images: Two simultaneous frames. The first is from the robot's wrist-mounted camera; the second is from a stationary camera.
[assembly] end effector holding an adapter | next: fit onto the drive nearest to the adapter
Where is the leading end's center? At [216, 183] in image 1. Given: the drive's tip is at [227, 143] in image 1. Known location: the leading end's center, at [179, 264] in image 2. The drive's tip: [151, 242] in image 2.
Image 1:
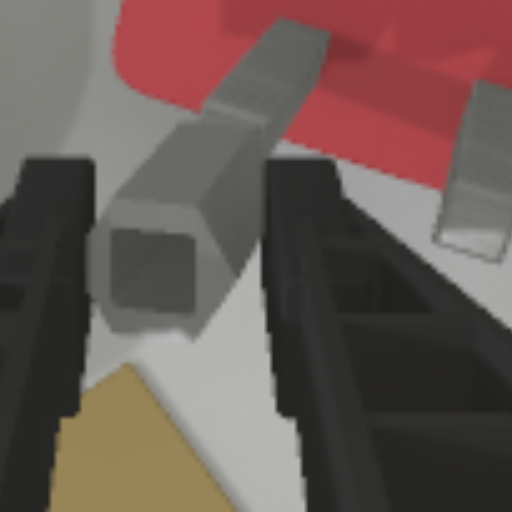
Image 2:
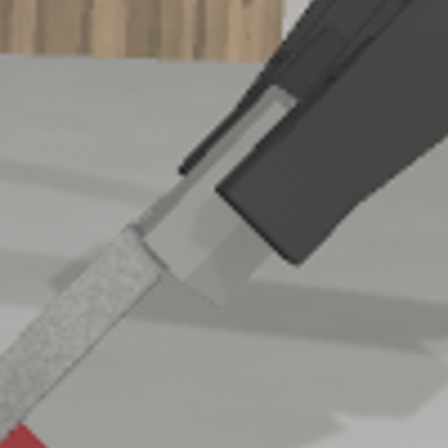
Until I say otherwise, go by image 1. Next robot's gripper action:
Roll the adapter 13.8 deg clockwise, as seen from its rear end. Move the adapter 1 mm to the right and 6 mm toward the top of the picture. Then guide it straight on.
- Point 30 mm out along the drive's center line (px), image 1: [169, 221]
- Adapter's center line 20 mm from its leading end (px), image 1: [178, 236]
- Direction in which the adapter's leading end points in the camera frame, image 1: [0.25, -0.34, 0.91]
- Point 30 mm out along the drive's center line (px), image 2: [280, 109]
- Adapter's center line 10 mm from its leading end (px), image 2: [222, 221]
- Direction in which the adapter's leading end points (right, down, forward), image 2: [-0.68, 0.70, 0.24]
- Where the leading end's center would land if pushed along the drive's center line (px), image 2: [177, 267]
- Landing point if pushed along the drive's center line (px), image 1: [217, 182]
